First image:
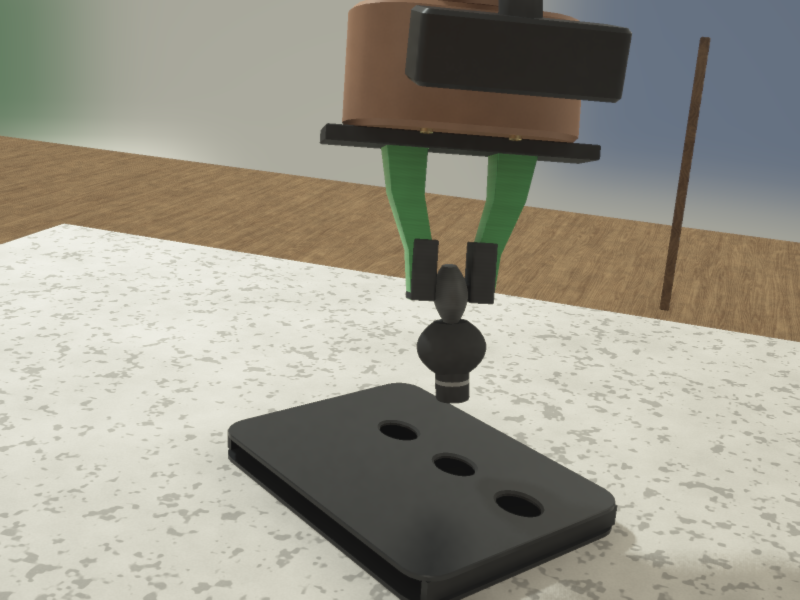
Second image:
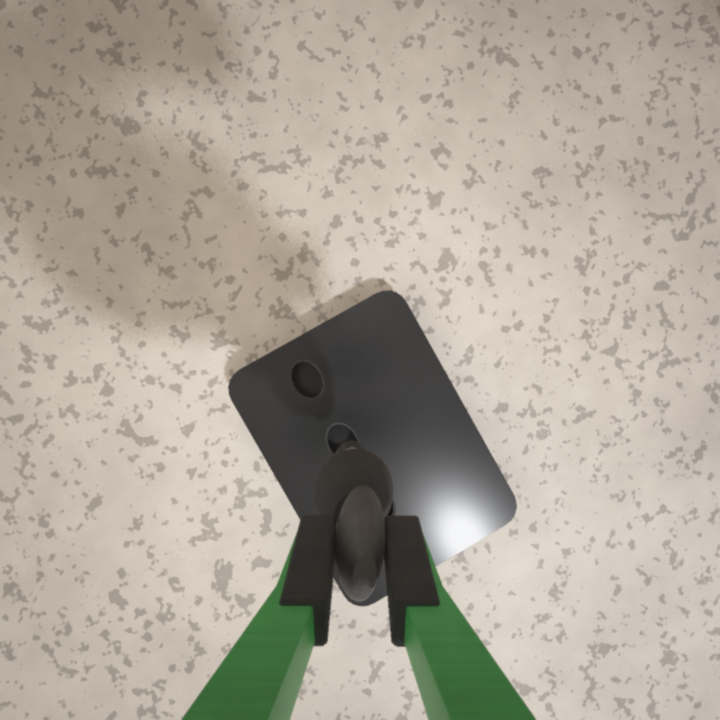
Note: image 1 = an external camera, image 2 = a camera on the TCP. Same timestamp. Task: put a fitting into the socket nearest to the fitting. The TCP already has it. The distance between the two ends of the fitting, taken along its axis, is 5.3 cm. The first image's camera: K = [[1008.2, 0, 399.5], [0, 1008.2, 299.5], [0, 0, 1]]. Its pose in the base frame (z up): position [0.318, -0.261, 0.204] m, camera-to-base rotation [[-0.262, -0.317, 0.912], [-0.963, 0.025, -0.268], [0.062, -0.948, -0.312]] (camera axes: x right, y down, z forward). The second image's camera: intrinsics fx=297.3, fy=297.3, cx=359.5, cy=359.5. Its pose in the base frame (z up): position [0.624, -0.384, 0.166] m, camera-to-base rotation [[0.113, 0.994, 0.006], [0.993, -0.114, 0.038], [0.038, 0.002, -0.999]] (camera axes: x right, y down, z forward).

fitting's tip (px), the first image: (452, 398)
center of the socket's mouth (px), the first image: (454, 464)
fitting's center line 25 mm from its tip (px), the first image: (451, 336)
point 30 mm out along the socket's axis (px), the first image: (460, 396)
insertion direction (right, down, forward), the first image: [-0.06, 0.95, 0.31]
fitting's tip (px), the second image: (349, 460)
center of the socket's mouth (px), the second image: (342, 442)
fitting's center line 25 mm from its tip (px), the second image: (354, 500)
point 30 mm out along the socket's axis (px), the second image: (341, 463)
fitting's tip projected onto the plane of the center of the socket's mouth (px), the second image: (349, 440)
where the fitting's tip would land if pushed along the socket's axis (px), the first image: (446, 465)

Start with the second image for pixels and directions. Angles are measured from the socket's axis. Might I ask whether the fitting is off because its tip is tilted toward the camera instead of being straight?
Yes

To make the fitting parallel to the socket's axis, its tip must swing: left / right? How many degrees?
4 deg right

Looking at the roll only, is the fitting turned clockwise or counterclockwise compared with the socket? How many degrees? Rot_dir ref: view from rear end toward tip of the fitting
34 deg clockwise

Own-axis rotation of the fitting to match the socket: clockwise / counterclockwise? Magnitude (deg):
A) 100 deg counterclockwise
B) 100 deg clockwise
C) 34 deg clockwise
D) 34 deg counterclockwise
D

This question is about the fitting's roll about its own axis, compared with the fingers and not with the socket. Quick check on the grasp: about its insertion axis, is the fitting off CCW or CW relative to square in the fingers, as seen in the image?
CW

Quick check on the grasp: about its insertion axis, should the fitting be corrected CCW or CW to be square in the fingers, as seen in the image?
CCW

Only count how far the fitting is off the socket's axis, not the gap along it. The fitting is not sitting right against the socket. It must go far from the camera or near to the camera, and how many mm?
Far from the camera, by 1.0 mm.

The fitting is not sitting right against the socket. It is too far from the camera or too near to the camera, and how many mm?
Too near to the camera, by 1.0 mm.

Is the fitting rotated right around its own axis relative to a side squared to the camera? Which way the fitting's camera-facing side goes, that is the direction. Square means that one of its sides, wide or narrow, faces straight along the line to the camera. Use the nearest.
yes

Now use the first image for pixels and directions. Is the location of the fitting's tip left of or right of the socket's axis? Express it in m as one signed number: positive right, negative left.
-0.0032

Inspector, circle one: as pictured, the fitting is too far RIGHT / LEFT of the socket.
Left
